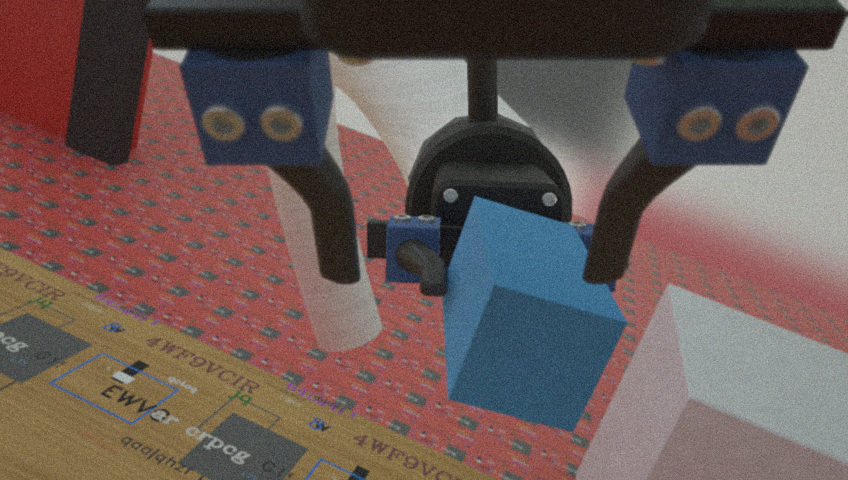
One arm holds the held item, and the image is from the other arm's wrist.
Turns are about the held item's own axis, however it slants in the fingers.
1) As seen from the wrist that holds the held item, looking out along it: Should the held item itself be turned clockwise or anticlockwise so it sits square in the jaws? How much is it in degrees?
Clockwise, 16.2°

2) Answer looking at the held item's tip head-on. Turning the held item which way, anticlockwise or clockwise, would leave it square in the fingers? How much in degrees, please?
Anticlockwise, 16.2°

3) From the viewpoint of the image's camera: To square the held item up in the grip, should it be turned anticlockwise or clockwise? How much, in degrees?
Anticlockwise, 16.2°

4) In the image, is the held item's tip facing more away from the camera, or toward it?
Toward

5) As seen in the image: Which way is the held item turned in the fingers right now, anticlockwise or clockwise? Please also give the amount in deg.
Clockwise, 16.2°
